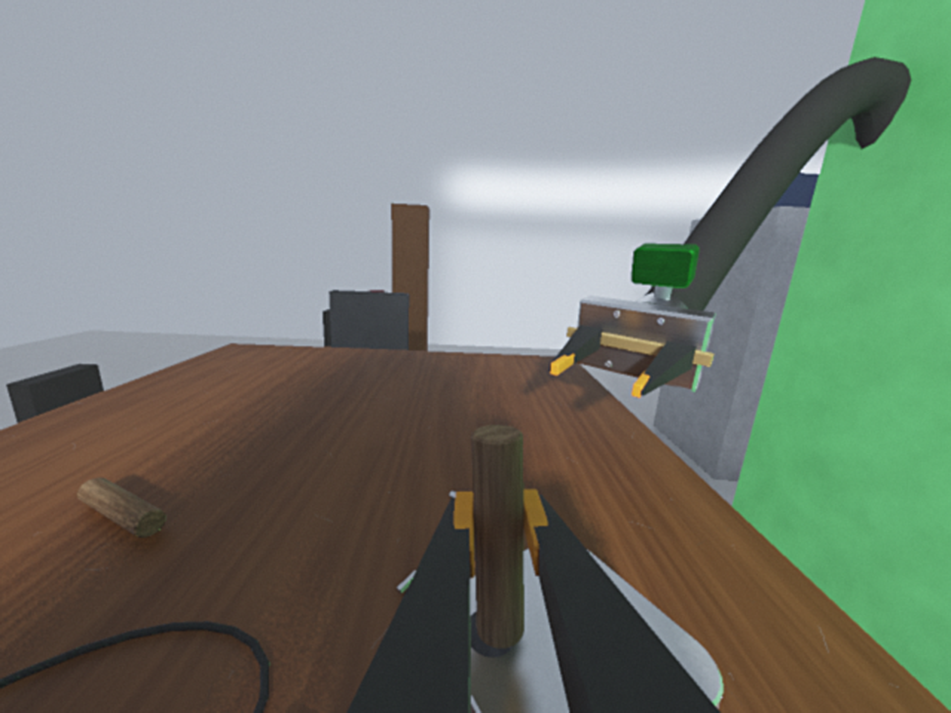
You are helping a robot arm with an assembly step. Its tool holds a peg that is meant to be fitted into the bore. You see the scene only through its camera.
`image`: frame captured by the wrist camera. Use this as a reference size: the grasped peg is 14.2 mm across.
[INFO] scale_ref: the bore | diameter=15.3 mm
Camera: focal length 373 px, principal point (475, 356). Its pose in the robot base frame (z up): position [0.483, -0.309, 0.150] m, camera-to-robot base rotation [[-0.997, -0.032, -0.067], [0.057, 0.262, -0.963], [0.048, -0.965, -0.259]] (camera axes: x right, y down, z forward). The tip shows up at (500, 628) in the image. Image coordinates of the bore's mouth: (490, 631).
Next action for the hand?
Swing the peg's top 5° right and 6° toward the camera, pivoting on its tip. Shift the peg 2.9 mm left. Then slide it straight in.
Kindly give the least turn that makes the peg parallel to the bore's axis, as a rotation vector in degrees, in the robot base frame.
[-7, -4, 0]
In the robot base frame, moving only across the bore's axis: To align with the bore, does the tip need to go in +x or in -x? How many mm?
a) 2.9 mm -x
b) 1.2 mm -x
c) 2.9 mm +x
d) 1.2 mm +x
c
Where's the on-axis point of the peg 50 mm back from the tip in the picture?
(497, 469)
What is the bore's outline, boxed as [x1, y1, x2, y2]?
[465, 607, 516, 657]
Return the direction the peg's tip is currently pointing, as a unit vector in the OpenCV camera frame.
[0.02, 0.99, 0.14]
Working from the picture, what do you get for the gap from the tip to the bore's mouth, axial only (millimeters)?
1.1 mm
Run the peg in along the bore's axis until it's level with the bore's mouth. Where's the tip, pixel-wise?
(500, 631)
